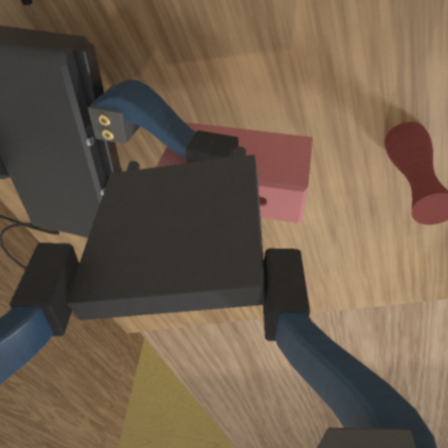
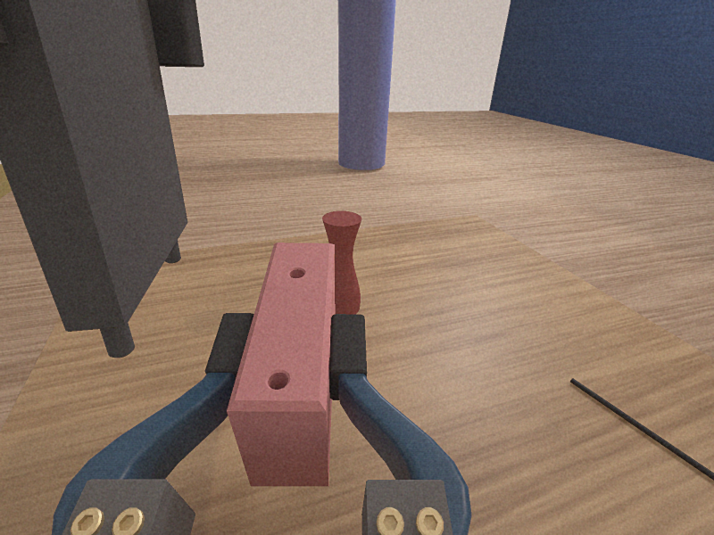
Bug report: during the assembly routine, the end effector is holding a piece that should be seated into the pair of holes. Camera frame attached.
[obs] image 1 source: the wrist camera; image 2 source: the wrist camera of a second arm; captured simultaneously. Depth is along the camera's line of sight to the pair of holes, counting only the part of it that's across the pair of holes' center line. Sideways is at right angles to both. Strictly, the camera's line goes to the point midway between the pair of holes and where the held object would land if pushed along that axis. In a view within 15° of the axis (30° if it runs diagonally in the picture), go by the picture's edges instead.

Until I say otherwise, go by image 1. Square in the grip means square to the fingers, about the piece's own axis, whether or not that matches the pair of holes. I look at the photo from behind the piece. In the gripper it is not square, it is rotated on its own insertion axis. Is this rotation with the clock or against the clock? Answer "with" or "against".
against
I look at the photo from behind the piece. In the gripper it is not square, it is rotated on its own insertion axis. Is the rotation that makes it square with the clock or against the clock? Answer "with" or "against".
with
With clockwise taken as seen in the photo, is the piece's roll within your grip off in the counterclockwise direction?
Yes
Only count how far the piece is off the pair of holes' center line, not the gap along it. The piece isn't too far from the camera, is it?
No, it isn't.
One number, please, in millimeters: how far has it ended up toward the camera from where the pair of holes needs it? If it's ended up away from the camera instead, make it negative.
+28.9 mm
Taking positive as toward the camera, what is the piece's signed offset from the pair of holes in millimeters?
+28.9 mm
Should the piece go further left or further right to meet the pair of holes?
right
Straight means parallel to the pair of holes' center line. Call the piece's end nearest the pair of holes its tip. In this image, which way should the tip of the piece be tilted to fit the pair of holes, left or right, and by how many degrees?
Right, 10 degrees
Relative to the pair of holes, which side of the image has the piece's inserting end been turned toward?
Left
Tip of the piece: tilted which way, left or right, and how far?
10° to the left
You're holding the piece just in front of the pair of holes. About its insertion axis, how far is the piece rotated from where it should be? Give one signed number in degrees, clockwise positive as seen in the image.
-10°
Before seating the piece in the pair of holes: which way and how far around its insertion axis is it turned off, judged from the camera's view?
counterclockwise 10°
